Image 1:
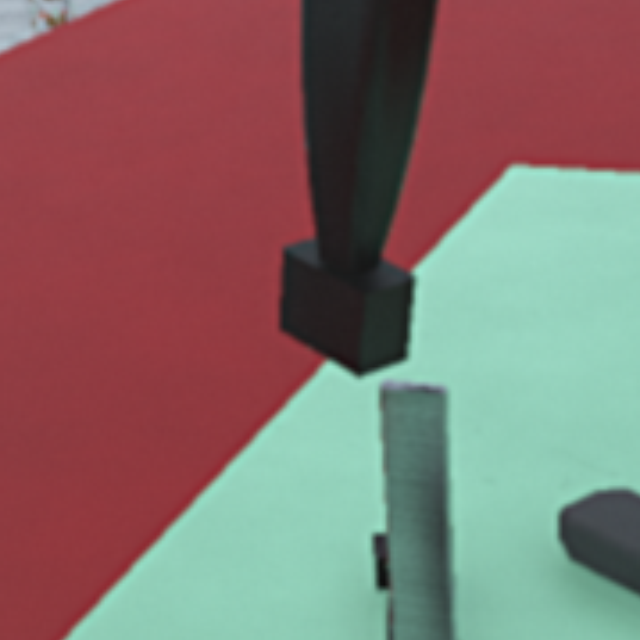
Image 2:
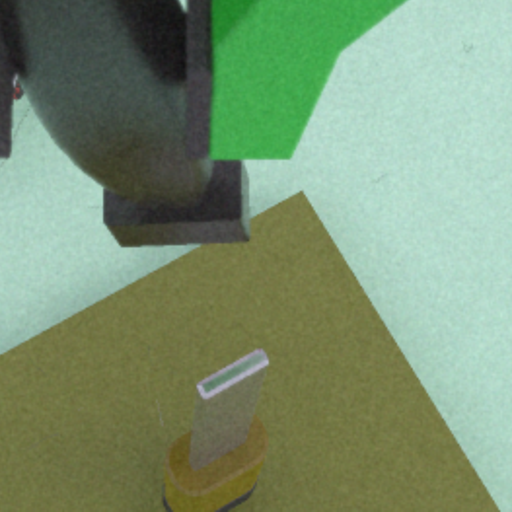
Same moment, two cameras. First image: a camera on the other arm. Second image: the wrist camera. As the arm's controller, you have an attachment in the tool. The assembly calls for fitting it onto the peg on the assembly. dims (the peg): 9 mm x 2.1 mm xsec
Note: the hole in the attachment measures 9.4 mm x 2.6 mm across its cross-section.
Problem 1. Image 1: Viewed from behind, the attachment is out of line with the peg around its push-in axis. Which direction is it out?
Clockwise
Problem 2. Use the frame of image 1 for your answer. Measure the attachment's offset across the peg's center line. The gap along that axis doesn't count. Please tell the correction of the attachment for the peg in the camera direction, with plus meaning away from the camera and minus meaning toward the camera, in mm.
+14.7 mm
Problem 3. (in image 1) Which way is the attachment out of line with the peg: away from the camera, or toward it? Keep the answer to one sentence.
It is out of line toward the camera.
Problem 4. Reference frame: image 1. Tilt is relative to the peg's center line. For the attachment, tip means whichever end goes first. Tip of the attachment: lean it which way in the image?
Right
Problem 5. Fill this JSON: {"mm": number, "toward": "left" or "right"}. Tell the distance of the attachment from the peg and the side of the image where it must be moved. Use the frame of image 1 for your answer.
{"mm": 8.4, "toward": "right"}
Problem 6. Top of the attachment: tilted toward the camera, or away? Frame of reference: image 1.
Toward
